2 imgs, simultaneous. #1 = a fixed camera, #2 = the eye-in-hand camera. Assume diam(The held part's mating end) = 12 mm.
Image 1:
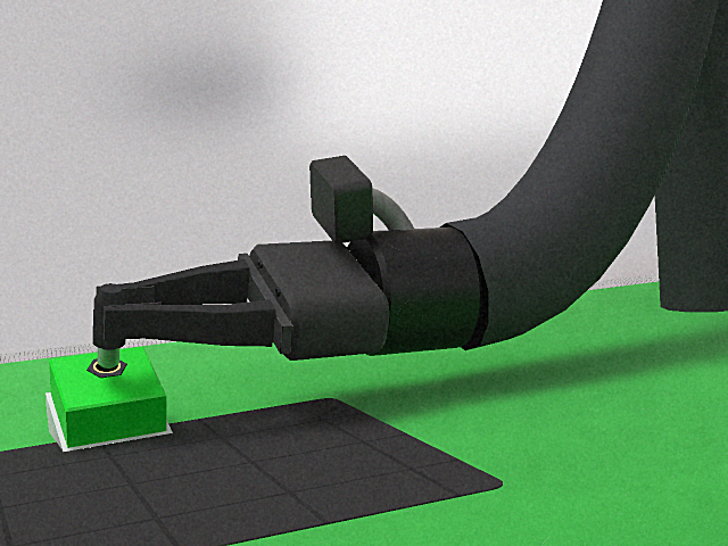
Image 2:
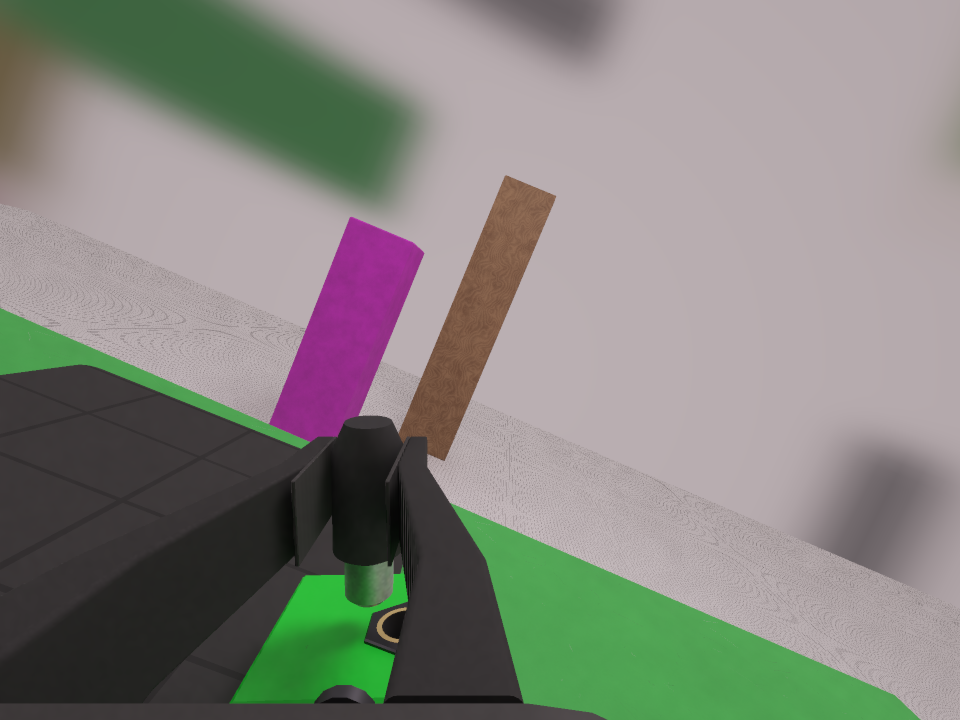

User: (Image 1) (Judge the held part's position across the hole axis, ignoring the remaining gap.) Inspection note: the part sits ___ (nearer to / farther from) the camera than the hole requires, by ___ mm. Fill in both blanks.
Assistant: Nearer to, 9.5 mm
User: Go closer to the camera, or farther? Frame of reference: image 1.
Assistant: Farther.
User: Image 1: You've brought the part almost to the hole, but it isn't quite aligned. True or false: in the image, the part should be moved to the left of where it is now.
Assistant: True
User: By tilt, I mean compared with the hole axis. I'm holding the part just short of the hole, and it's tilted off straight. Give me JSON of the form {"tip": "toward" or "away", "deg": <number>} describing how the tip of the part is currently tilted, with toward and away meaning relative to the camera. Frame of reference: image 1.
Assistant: {"tip": "toward", "deg": 2}
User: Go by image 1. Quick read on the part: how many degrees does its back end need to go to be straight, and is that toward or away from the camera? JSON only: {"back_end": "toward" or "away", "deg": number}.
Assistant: {"back_end": "toward", "deg": 2}
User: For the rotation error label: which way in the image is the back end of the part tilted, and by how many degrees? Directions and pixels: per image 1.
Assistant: Right, 3°
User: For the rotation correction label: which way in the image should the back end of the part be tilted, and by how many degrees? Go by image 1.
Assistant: Left, 3°
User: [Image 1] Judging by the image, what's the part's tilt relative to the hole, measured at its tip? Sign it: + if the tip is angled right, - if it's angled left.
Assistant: -3°
